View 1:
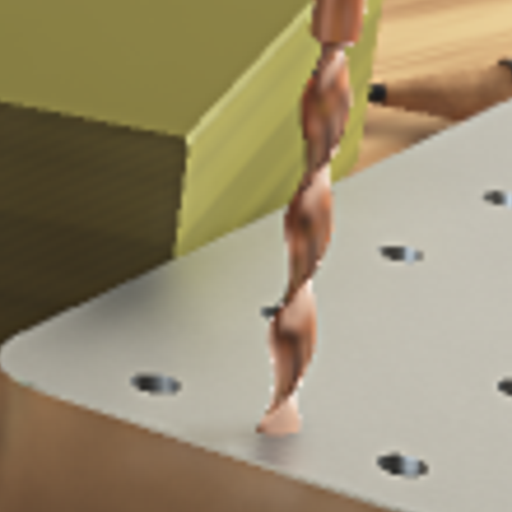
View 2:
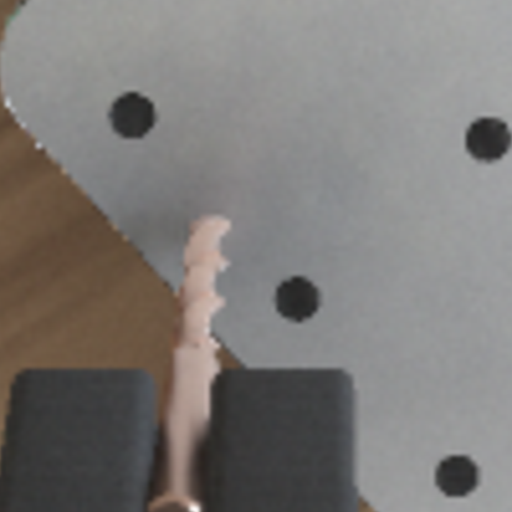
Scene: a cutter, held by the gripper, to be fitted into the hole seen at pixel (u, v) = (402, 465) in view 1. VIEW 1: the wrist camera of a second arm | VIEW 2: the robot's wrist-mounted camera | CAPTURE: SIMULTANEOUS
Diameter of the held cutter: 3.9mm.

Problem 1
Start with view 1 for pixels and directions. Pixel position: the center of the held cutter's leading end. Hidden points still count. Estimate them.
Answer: [278, 429]
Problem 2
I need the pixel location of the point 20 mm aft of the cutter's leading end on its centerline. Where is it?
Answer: [311, 199]
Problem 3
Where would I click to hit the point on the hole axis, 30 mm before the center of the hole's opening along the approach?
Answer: [462, 103]
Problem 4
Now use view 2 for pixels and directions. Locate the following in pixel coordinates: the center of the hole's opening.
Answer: [297, 299]
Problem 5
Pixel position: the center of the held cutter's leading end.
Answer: [209, 226]
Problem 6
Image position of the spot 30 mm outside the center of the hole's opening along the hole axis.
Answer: [309, 410]
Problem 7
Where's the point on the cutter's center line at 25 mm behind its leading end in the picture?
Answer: [197, 327]
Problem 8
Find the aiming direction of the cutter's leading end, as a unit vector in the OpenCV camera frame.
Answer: [0.00, -0.26, 0.97]
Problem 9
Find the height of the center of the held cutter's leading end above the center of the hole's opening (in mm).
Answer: 0
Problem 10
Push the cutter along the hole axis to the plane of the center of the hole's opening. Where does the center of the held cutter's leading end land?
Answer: [209, 226]
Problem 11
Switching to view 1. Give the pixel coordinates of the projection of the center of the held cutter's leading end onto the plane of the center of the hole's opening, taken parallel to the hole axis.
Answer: [278, 432]
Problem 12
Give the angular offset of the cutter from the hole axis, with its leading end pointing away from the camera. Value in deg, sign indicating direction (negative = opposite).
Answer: 4
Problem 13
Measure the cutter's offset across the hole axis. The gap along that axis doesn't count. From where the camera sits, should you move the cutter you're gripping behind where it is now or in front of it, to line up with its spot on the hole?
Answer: In front
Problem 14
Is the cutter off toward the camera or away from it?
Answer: away
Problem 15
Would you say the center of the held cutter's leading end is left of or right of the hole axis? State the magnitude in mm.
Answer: 10 mm left
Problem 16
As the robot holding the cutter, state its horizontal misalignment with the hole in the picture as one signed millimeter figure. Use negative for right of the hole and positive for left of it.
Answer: +10 mm
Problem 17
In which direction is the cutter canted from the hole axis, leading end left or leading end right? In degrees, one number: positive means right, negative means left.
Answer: 0
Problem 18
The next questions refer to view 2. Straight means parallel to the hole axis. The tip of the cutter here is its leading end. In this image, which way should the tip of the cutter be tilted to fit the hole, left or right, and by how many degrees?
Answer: Left, 2 degrees
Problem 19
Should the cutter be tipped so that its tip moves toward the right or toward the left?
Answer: Its tip should move toward the left.
